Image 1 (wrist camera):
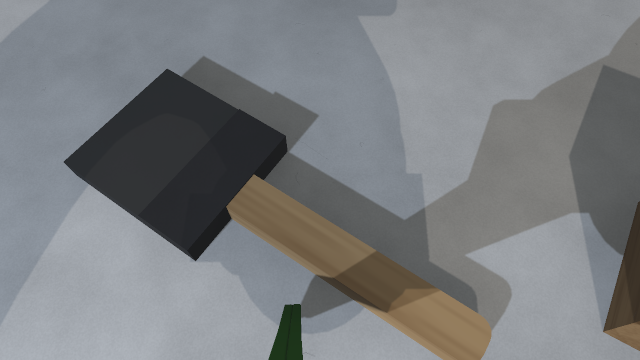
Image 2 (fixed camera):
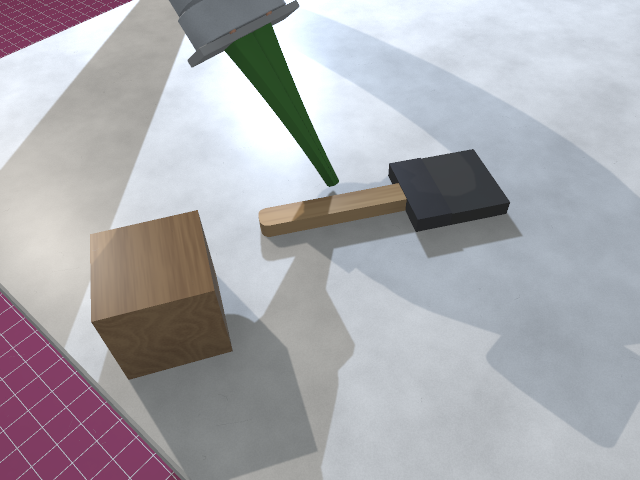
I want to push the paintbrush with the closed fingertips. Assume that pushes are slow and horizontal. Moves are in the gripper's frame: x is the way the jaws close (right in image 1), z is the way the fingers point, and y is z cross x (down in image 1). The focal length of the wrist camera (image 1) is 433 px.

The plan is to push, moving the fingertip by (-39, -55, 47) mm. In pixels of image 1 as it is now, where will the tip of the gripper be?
(210, 149)

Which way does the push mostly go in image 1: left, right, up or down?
up

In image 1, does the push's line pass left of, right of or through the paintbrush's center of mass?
Through it

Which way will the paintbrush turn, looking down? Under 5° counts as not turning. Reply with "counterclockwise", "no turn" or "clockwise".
no turn
